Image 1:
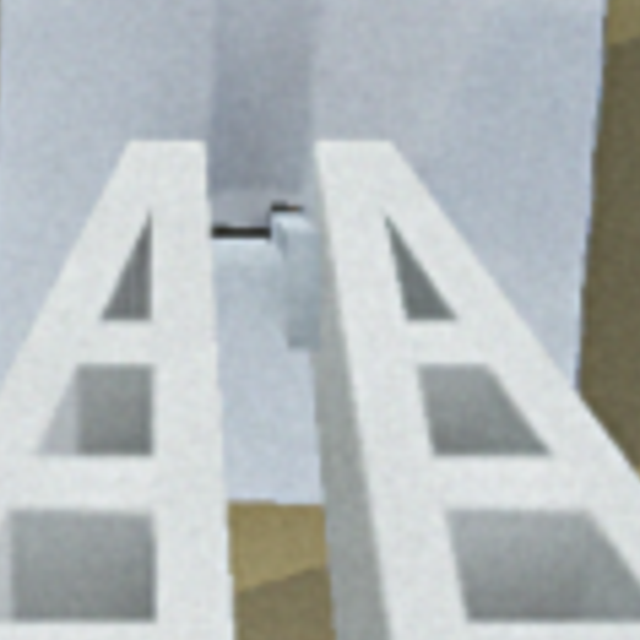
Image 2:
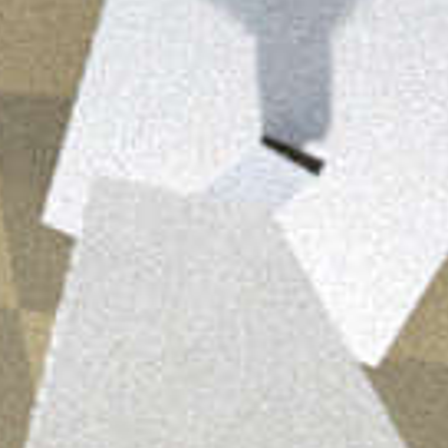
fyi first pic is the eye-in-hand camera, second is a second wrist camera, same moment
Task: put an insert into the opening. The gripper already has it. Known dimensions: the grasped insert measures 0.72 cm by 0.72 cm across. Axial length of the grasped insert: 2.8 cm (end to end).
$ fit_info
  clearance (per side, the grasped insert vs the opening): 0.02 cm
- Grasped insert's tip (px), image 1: (250, 262)

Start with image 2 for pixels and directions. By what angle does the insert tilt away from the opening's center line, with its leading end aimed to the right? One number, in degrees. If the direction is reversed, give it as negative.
17.4

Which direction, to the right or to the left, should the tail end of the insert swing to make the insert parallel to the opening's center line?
Right
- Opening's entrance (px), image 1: (249, 250)
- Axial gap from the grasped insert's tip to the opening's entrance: 2 mm
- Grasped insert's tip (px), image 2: (277, 186)
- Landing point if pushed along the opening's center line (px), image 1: (248, 250)

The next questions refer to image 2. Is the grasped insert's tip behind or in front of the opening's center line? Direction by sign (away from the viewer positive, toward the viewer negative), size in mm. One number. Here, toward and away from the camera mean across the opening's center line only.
0
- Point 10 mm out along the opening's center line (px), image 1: (256, 300)
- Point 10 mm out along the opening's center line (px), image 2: (264, 224)
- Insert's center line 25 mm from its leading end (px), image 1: (260, 286)
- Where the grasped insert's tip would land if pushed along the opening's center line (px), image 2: (281, 175)
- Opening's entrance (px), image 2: (281, 174)
